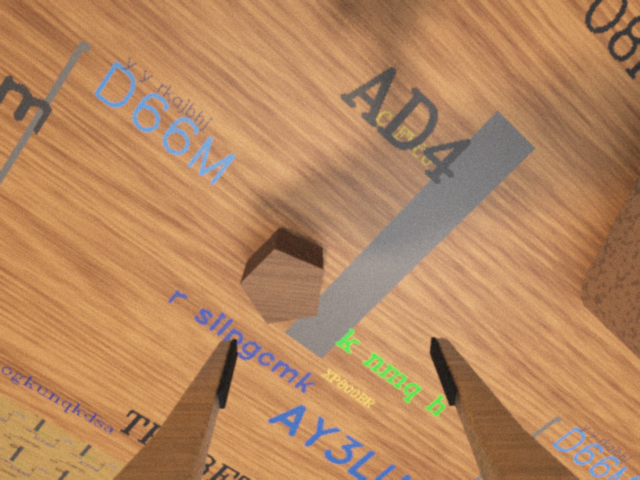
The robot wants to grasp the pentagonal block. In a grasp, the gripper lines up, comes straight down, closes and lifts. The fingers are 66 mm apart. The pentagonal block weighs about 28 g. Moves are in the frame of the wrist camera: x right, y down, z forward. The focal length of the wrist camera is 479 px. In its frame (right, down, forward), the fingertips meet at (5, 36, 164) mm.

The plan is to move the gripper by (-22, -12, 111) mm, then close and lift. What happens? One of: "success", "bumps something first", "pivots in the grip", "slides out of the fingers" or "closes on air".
success

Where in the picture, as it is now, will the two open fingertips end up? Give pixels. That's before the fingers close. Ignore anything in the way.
(233, 283) and (348, 282)

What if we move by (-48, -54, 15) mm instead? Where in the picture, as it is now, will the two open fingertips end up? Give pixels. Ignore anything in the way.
(116, 194) and (292, 193)

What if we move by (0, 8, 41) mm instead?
(253, 345) and (408, 343)

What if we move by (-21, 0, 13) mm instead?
(186, 338) and (365, 337)

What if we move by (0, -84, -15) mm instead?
(229, 85) and (441, 84)
